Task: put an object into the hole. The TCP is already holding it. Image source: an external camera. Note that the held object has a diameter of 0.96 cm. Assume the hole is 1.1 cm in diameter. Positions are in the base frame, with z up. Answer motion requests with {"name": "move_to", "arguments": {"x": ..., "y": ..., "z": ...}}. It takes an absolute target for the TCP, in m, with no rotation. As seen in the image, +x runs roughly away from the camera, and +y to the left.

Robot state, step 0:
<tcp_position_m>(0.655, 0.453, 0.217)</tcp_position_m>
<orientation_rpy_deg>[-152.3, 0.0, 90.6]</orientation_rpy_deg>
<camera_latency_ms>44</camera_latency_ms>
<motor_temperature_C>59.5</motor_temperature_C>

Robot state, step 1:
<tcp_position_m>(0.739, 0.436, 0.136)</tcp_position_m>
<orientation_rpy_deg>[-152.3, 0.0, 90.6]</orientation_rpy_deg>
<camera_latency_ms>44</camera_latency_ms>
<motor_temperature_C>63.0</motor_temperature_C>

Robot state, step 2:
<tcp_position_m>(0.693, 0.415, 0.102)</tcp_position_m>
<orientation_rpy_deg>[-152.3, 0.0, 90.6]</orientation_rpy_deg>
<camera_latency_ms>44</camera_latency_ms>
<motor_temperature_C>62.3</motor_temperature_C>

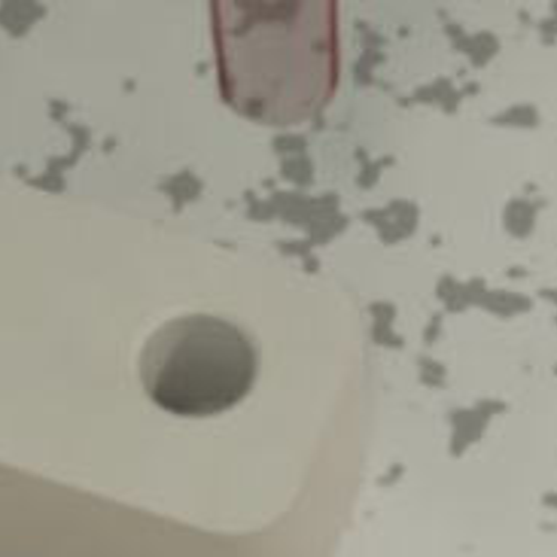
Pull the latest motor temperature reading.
62.3 C

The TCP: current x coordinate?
0.693 m

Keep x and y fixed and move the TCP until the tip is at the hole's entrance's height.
{"name": "move_to", "arguments": {"x": 0.693, "y": 0.415, "z": 0.059}}
